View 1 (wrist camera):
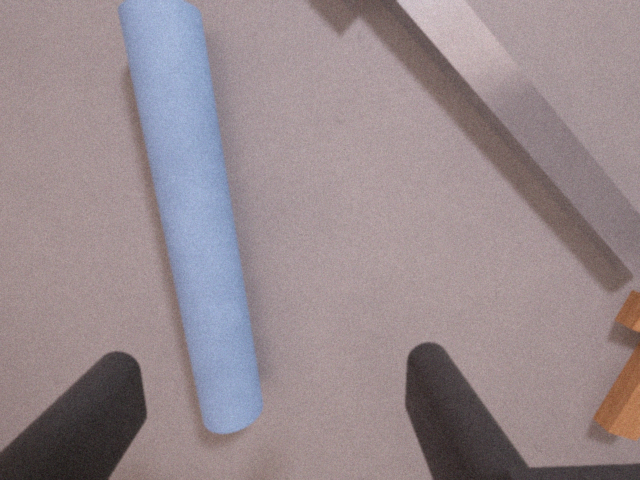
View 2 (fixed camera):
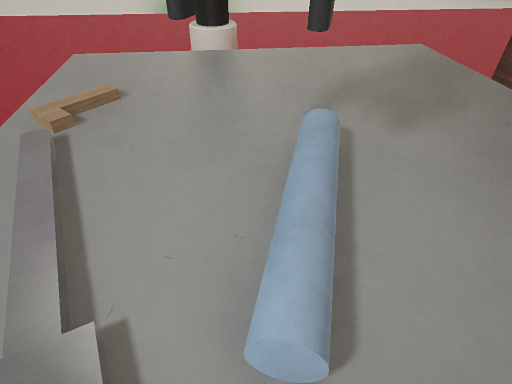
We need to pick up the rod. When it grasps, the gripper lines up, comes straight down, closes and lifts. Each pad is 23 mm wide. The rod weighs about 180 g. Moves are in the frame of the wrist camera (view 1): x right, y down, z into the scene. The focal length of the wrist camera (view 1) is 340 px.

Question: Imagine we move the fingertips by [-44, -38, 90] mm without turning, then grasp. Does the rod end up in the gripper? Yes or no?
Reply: Yes

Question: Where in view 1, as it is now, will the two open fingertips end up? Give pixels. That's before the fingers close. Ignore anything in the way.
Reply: [150, 238] and [278, 235]

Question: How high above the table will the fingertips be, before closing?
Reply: 19 mm
